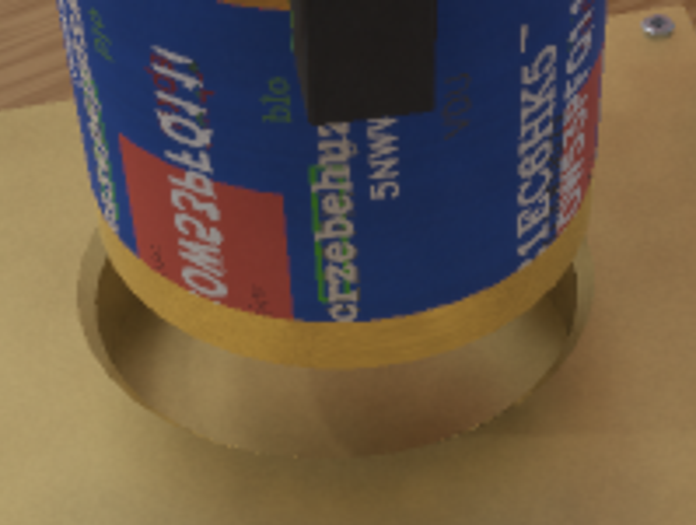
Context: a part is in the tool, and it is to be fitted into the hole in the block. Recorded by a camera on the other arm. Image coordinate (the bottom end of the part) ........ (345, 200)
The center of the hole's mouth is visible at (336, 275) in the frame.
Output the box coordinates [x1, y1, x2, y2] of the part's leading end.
[116, 52, 573, 367]
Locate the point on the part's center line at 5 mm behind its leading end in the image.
(343, 167)
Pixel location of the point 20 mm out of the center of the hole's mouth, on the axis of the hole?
(327, 136)
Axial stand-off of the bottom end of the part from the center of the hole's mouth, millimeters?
11.2 mm
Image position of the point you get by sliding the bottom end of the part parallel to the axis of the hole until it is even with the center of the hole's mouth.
(349, 276)
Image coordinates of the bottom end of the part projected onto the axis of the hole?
(331, 200)
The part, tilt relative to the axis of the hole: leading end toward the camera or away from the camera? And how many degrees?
Away, 3.7 deg
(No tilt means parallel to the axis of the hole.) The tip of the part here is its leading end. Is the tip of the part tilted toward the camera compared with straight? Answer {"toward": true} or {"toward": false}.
{"toward": false}
